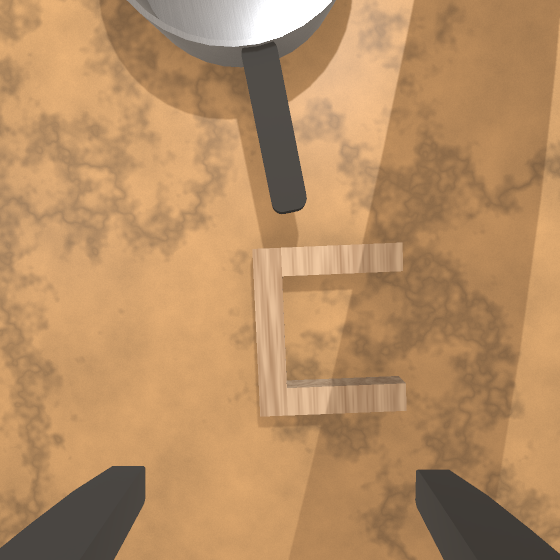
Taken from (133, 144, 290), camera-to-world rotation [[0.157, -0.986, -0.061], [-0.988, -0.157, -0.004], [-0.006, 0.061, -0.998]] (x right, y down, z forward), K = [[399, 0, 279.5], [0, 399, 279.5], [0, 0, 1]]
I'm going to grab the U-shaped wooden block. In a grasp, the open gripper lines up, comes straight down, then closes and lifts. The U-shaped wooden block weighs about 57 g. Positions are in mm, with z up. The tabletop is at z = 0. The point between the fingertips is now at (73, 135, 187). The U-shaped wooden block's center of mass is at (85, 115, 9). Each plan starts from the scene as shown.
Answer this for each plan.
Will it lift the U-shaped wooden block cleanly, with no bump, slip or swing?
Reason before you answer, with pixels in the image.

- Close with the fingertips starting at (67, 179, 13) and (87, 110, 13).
Open fingertips: (218, 340) and (319, 328)
Their height above the table: 13 mm
Way in: clear.
The fingers overlap it by 4 mm from their tips.
Width at the pads: 19 mm
Once gripped, the pads press on it head-on.
Weight: about 57 g
Center of mass: (312, 329), 30 mm horizontally from the middle of where it's gripped
The pads can hold that.
Answer: Yes.

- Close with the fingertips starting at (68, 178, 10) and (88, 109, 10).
Open fingertips: (220, 338) and (321, 326)
Their height above the table: 10 mm
Way in: clear.
The fingers overlap it by 7 mm from their tips.
Width at the pads: 20 mm
Once gripped, the pads press on it head-on.
Weight: about 57 g
Center of mass: (312, 329), 31 mm horizontally from the middle of where it's gripped
The pads can hold that.
Answer: Yes.

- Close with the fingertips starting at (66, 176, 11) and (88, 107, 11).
Open fingertips: (223, 342) and (324, 327)
Their height above the table: 11 mm
Way in: clear.
The fingers overlap it by 7 mm from their tips.
Width at the pads: 20 mm
Once gripped, the pads press on it about 5° from head-on.
Weight: about 57 g
Center of mass: (312, 329), 30 mm horizontally from the middle of where it's gripped
The pads can hold that.
Answer: Yes.

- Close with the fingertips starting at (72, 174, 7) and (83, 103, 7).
Open fingertips: (228, 332) and (328, 333)
Their height above the table: 7 mm
Way in: clear.
The fingers overlap it by 10 mm from their tips.
Width at the pads: 19 mm
Once gripped, the pads press on it head-on.
Weight: about 57 g
Center of mass: (312, 329), 31 mm horizontally from the middle of where it's gripped
The pads can hold that.
Answer: Yes.

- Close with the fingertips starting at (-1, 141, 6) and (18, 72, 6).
Open fingertips: (257, 438) and (355, 426)
Their height above the table: 6 mm
Way in: clear.
Between the pads: nothing. They close 10 mm to the side of it.
Answer: No.
